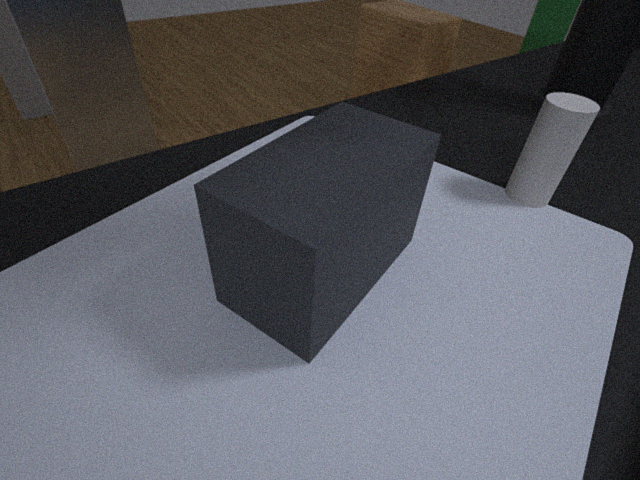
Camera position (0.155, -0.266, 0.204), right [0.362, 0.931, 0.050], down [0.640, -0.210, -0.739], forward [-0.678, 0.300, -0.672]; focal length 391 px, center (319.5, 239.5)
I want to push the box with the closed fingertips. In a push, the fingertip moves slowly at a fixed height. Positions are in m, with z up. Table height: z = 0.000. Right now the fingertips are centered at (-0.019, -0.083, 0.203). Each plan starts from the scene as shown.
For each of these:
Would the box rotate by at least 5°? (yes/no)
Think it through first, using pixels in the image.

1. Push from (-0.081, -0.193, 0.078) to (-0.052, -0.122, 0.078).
Center of mass: (327, 218)
Path: (285, 133) to (397, 139)
Looking along the push, its line passes 0.051 m left of the center of mass.
Pushing on the left turns it clockwise.
Answer: yes

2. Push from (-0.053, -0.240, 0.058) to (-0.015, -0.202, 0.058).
Center of mass: (327, 218)
Path: (227, 192) to (304, 216)
Looking along the push, its line passes 0.018 m right of the center of mass.
Pushing on the right turns it counterclockwise.
Answer: yes

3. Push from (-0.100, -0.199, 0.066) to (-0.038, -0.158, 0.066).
Center of mass: (327, 218)
Path: (269, 136) to (355, 171)
Looking along the push, its line passes 0.030 m left of the center of mass.
Pushing on the left turns it clockwise.
Answer: yes
